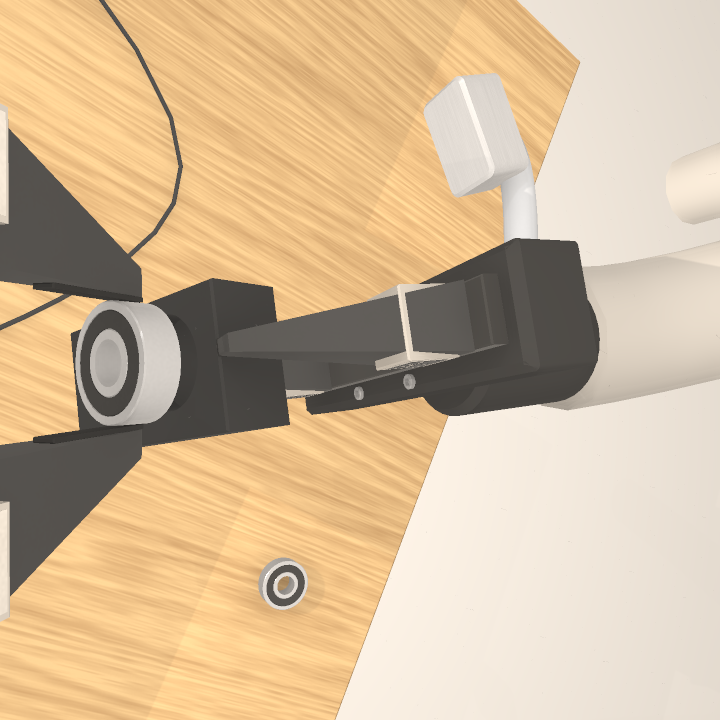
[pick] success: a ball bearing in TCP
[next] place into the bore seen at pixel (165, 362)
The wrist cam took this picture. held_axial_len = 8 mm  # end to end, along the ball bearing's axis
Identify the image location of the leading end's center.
(143, 363)
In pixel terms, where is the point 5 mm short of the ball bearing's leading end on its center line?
(122, 363)
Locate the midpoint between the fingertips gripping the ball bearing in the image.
(134, 363)
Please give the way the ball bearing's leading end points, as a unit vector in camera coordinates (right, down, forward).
[0.59, 0.00, 0.81]
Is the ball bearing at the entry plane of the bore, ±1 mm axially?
No
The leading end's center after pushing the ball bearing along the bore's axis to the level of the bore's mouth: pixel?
(225, 363)
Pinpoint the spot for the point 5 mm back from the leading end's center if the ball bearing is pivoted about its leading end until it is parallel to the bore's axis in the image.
(122, 363)
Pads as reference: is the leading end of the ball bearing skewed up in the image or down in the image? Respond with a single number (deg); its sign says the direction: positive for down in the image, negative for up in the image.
0
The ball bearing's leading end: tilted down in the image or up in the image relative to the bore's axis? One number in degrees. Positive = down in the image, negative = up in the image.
0
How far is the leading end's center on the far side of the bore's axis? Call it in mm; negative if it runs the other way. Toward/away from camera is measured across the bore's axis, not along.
-25
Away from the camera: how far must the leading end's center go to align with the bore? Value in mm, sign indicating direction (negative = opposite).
+25
